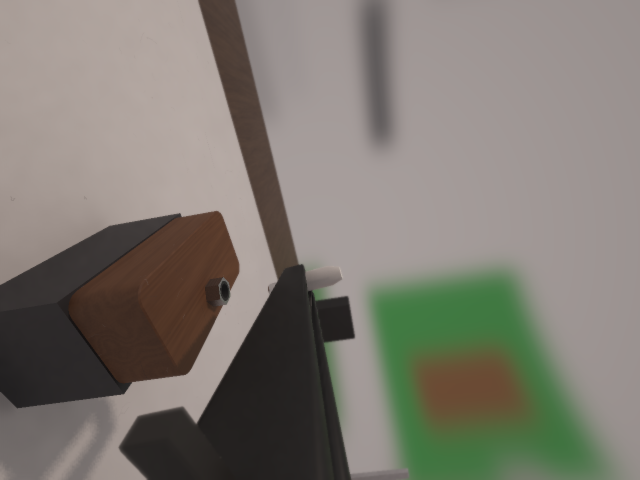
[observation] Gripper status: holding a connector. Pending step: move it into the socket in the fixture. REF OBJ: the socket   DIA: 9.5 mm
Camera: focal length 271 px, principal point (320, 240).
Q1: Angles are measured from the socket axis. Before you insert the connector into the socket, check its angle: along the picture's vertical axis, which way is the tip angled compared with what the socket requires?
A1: Down
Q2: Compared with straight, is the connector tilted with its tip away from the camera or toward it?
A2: It's tilted with its tip away from the camera.
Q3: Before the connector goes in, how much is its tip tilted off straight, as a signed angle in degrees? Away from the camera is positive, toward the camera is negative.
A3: +3°
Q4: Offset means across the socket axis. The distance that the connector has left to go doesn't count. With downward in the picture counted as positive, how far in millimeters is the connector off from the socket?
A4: +4.5 mm
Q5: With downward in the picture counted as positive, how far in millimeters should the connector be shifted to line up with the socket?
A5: -4.5 mm
